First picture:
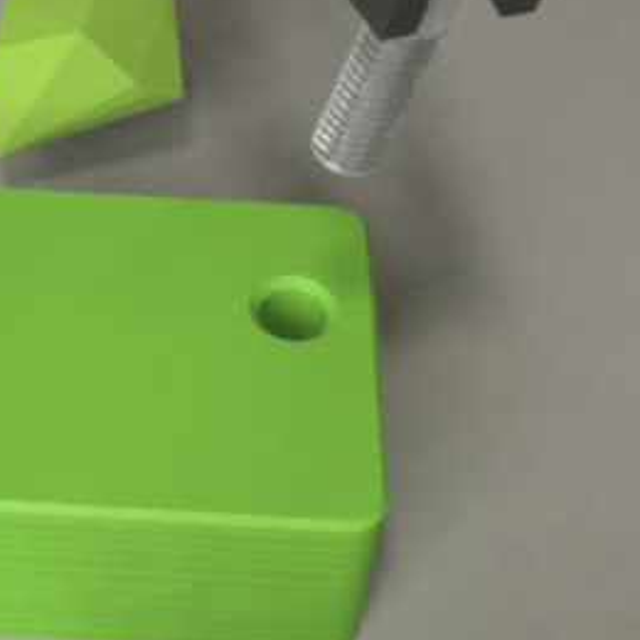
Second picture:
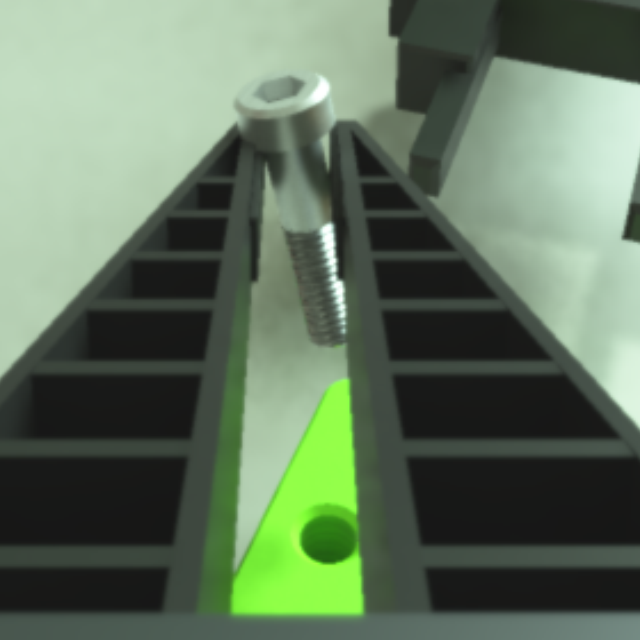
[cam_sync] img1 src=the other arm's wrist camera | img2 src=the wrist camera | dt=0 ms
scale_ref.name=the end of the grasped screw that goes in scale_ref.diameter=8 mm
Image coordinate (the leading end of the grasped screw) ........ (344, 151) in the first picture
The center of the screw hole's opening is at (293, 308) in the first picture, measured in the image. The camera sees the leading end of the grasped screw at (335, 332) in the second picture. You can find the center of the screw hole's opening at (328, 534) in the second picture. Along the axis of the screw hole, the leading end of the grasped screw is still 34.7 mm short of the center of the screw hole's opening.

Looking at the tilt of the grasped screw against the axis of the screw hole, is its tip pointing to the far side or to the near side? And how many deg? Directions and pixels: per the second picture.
near side, 6 degrees

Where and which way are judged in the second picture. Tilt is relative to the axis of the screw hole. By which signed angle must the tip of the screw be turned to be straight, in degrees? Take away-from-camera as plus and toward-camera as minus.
+6°

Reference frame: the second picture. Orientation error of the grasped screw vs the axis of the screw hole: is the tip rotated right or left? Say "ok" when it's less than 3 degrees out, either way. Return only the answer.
right

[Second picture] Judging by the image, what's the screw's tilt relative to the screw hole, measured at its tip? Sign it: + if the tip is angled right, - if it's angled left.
12°

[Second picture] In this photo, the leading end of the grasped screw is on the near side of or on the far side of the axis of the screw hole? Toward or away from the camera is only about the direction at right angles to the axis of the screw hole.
far side

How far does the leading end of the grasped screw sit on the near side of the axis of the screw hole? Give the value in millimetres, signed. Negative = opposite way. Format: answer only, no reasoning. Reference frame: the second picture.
-8.5

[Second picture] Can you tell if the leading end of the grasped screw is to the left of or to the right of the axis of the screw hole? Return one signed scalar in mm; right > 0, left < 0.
0.3

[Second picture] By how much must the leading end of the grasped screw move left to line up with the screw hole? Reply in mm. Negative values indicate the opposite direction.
0.3
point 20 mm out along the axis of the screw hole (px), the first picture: (307, 196)
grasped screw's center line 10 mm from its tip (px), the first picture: (376, 85)
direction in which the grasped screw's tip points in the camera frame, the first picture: [-0.25, 0.67, 0.70]
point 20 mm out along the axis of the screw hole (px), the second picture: (330, 447)
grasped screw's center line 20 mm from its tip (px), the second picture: (308, 216)
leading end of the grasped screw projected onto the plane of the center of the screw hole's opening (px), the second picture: (331, 489)
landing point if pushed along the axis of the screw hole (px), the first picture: (313, 357)
